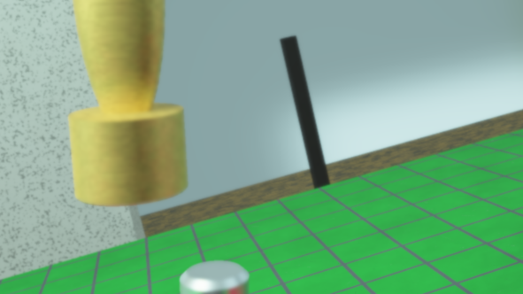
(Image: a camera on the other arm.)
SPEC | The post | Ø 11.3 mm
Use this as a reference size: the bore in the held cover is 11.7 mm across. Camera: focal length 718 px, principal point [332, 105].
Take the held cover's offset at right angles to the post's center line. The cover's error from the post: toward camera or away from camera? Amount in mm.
Away from camera, 10.5 mm.

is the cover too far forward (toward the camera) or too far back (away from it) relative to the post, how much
too far back, 10.5 mm

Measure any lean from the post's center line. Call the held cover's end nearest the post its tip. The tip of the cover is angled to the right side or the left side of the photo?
It is angled to the right side.

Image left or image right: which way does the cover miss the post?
Image left

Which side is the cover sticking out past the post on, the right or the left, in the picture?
left

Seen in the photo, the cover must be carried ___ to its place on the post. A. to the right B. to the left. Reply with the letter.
A
